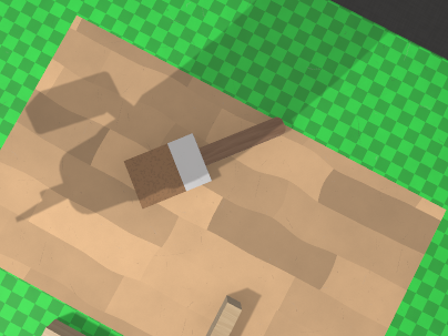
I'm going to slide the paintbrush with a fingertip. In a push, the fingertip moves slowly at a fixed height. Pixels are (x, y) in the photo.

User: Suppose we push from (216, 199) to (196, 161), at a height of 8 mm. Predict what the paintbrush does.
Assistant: It slides along with almost no turn.
